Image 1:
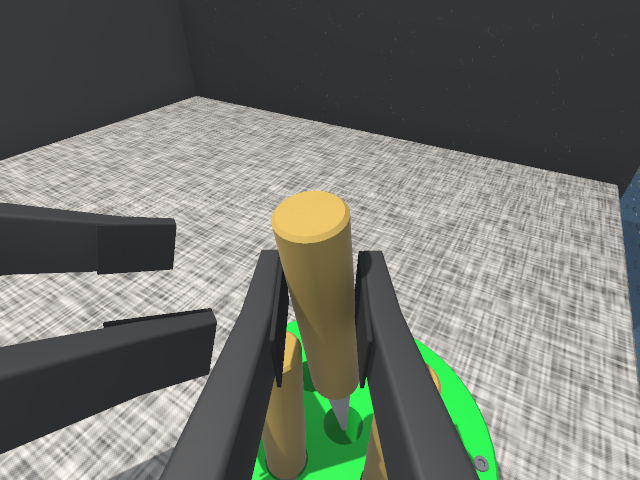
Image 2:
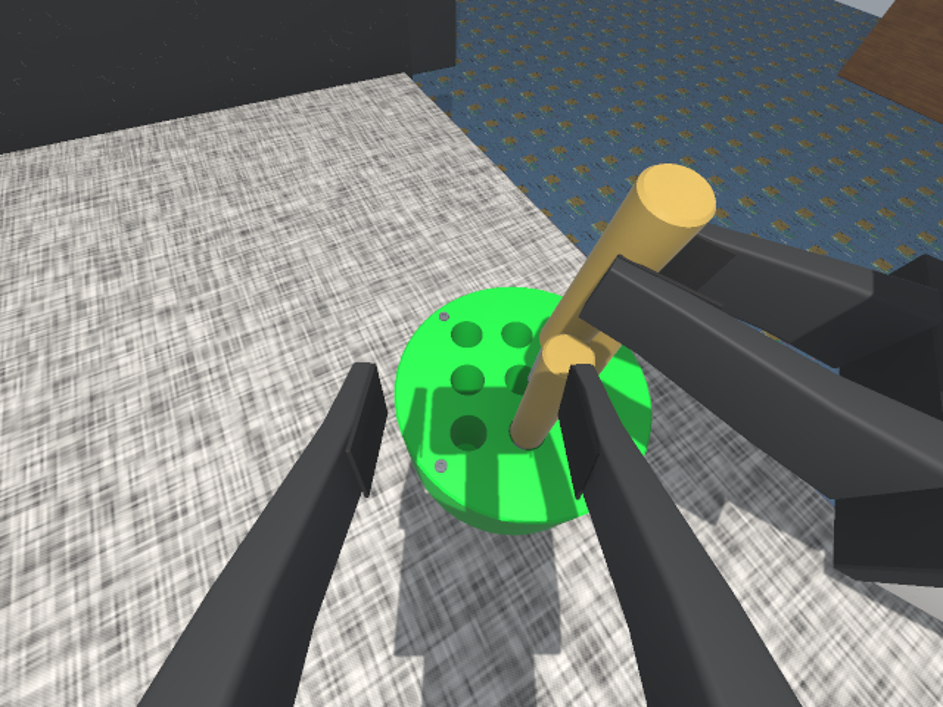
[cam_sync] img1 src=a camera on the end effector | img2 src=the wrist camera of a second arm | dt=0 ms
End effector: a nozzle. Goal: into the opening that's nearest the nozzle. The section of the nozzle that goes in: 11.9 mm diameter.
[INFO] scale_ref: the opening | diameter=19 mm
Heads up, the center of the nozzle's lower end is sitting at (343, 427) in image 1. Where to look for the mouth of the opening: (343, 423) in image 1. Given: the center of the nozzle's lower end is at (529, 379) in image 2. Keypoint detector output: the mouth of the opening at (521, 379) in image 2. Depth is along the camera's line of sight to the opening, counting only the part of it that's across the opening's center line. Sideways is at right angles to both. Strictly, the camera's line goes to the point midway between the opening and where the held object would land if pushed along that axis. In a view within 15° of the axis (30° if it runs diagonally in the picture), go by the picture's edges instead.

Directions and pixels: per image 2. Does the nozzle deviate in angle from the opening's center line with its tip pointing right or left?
Left
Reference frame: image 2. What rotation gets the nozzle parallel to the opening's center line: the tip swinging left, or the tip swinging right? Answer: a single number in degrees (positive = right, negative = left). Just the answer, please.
+6
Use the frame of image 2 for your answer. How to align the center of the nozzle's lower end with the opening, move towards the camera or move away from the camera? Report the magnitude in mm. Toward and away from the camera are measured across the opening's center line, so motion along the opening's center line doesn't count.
0.5 mm away
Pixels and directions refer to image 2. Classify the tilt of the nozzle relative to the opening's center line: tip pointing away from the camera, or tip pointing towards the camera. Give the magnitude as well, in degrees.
7° away
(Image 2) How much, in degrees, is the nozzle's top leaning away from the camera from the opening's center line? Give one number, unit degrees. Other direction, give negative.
-7
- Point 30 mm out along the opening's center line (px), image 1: (346, 389)
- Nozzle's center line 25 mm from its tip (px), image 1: (340, 405)
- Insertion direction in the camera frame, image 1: [0.00, 0.80, 0.60]
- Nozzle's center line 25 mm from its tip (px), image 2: (542, 363)
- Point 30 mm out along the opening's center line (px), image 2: (531, 351)
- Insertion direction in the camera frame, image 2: [-0.04, 0.51, 0.86]
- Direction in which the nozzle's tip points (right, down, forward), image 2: [-0.09, 0.37, 0.92]
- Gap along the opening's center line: 4.5 mm
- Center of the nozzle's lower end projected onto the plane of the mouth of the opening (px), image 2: (528, 382)
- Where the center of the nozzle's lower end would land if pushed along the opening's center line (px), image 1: (343, 432)
